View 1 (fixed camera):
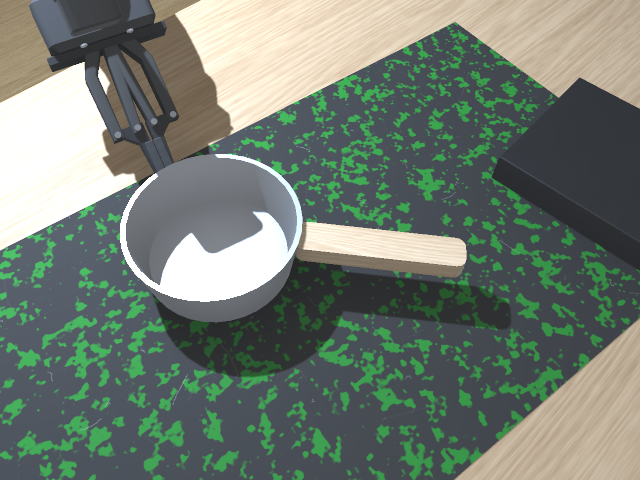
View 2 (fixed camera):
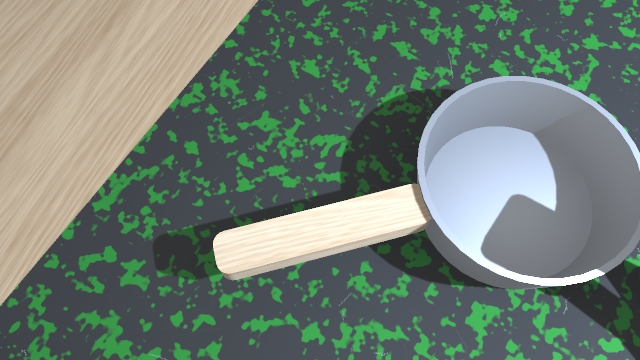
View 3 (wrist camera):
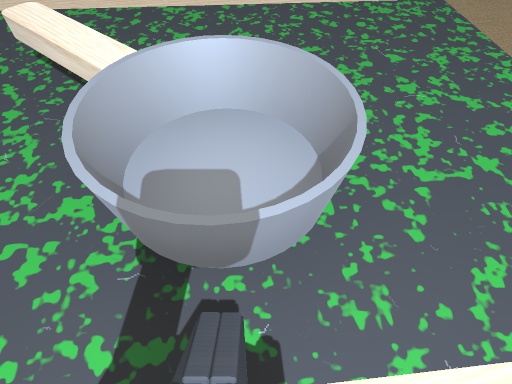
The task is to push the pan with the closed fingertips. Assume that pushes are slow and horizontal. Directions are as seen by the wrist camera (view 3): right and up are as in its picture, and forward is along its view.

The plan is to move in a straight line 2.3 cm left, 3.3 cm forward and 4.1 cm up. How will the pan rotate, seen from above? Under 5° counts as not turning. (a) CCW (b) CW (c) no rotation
b
